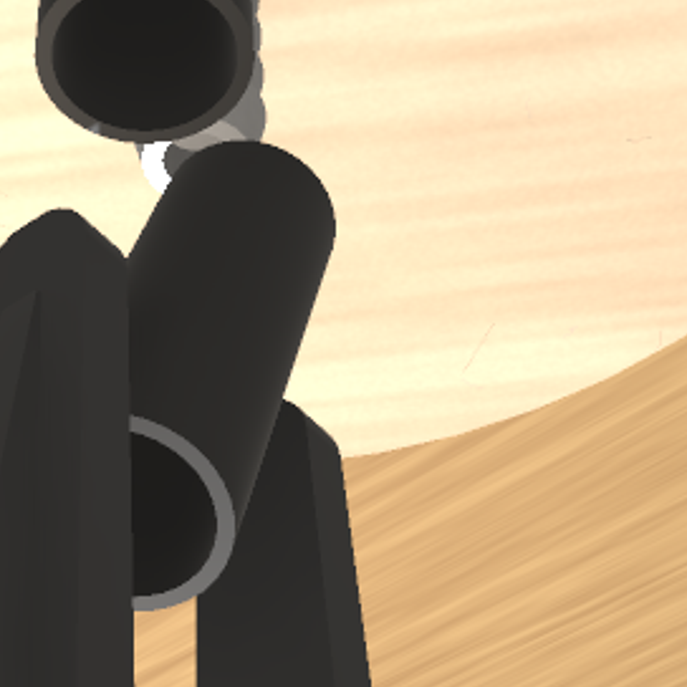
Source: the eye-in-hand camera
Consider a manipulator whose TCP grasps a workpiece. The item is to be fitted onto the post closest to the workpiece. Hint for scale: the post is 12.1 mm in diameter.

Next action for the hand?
Swing the workpiece's back end 12 deg to the right and 17 deg away from the viewer, pivoting on its leading end. Move the workpiece 4.1 mm to the left and 1.6 mm toward the viewer. Then slide it straight on.
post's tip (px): [197, 160]
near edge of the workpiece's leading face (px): [251, 139]
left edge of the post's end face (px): [142, 162]
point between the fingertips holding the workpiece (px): [162, 336]
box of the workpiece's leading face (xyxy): [161, 139, 336, 300]
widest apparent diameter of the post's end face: 111 px
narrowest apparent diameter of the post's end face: 85 px
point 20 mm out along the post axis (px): [200, 326]
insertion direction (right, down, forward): [0.01, -0.71, 0.71]
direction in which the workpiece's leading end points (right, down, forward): [0.22, -0.46, 0.86]
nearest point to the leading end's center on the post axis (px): [198, 208]
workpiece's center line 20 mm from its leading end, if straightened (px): [256, 397]
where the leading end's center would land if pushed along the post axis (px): [246, 173]
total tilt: 21 deg
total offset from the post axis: 4.4 mm
